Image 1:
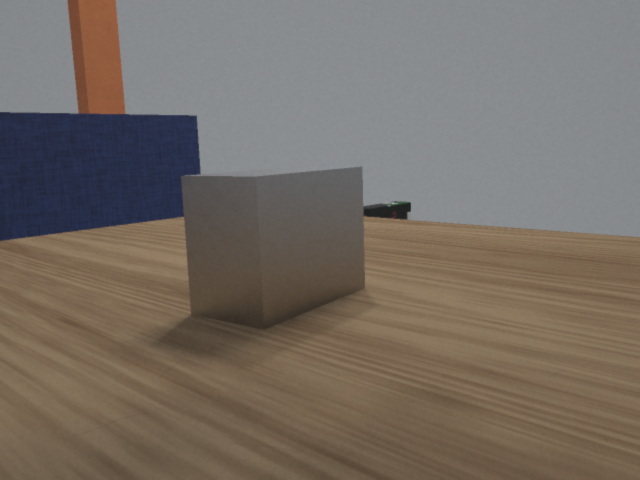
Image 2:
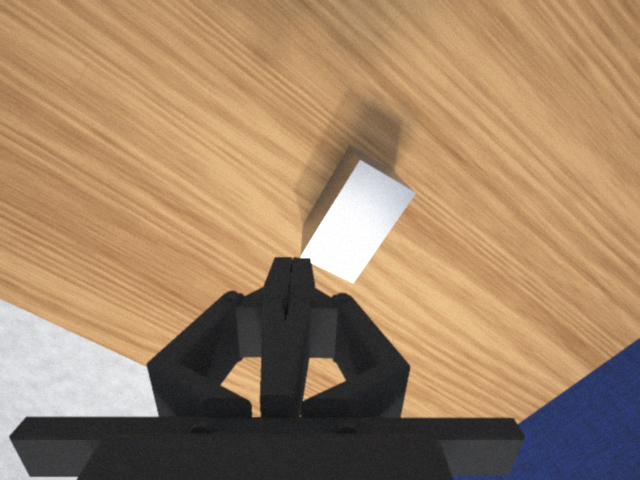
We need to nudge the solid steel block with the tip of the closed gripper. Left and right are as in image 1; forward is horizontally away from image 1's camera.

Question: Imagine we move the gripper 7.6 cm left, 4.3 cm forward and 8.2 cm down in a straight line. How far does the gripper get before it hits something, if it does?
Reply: All the way
